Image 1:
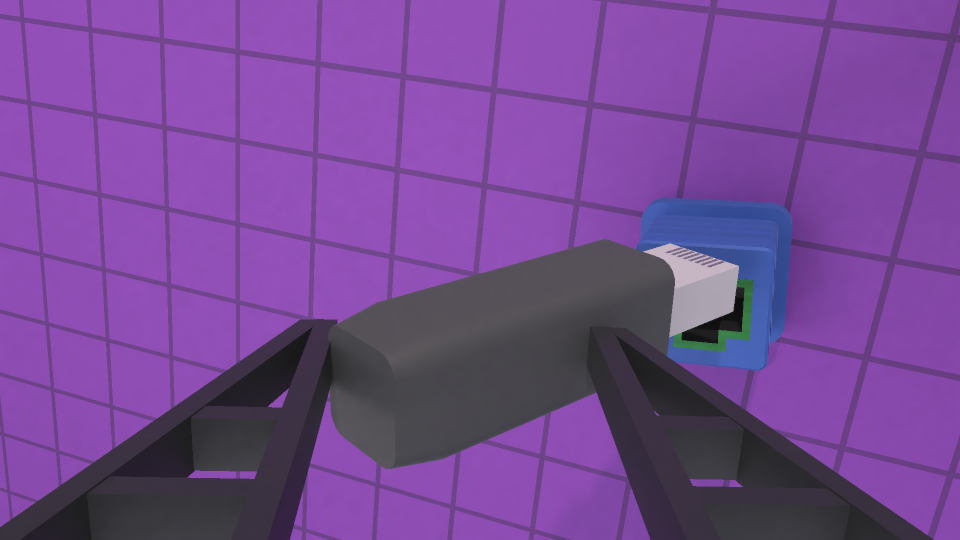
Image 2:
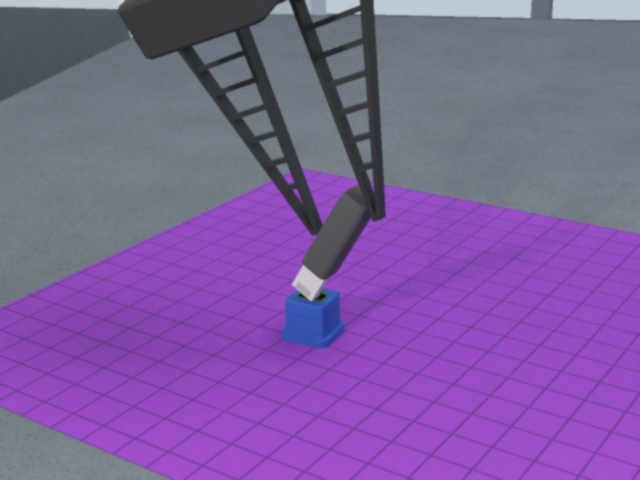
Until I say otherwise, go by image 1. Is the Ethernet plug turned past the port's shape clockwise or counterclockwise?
clockwise
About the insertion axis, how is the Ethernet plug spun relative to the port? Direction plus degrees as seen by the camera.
CW 4°
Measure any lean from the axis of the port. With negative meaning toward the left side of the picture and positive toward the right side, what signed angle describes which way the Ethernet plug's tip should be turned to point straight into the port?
-29°
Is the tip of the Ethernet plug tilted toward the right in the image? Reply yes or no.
yes
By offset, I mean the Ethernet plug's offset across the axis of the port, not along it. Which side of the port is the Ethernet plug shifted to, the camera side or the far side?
The camera side, 6.2 mm.
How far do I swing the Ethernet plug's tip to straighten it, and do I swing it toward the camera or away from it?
8°, away from the camera
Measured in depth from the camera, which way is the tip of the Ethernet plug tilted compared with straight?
Toward the camera
